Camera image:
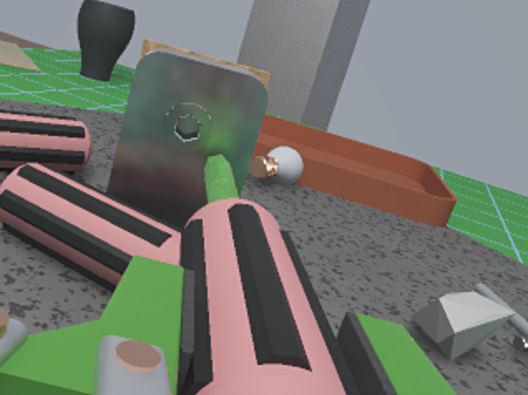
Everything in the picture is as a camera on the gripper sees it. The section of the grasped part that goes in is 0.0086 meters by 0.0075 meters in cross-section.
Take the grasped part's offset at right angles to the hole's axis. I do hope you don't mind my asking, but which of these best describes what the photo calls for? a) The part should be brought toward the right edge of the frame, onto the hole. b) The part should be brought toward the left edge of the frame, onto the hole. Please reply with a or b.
b
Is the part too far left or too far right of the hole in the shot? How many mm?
Right, 9.7 mm
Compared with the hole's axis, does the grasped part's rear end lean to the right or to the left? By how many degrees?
Right, 1.1°
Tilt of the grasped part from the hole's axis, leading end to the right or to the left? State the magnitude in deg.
Left, 1.1°
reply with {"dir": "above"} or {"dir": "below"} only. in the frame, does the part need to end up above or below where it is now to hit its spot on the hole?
{"dir": "above"}
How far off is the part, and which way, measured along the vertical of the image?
12.0 mm toward the bottom
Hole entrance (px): [187, 128]
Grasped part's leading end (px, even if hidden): [216, 166]
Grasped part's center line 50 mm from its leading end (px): [225, 215]
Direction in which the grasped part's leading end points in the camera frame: [-0.01, -0.29, 0.96]
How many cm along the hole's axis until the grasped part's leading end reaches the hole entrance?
Hard to tell from nearly end-on: roughly 0.00 to 0.90 cm. A side view would settle it.
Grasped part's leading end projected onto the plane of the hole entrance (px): [216, 163]
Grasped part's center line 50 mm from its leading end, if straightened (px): [222, 217]
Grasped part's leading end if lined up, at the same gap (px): [187, 130]
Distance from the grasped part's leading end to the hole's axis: 1.54 cm
